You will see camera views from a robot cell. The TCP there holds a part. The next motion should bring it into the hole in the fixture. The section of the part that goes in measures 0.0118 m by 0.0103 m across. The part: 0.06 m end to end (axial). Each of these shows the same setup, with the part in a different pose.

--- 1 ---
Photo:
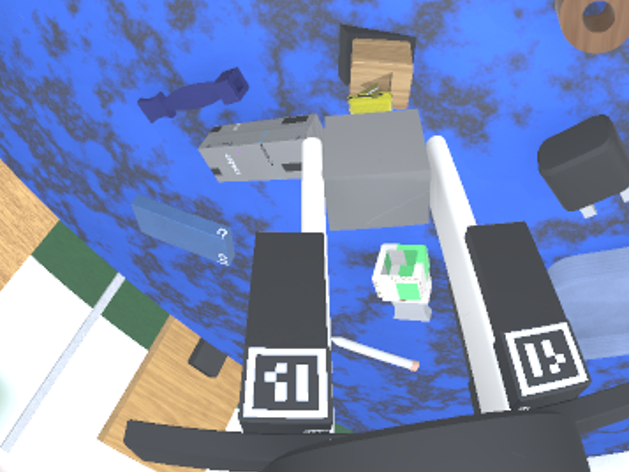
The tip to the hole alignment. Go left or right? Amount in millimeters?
right, 4.3 mm
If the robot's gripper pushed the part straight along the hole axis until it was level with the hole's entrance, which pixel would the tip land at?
(369,90)

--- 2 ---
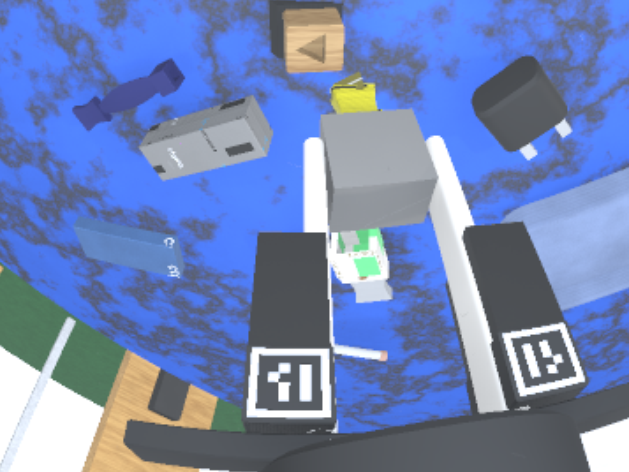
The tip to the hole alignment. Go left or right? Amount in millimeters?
left, 9.4 mm
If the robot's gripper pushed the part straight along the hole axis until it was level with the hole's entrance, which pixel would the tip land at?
(340,57)

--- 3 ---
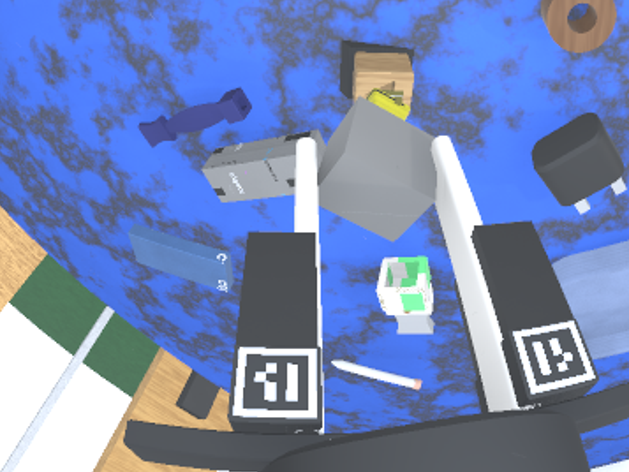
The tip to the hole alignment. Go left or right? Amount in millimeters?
left, 1.9 mm
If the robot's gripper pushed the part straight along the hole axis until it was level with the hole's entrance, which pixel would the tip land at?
(386,83)
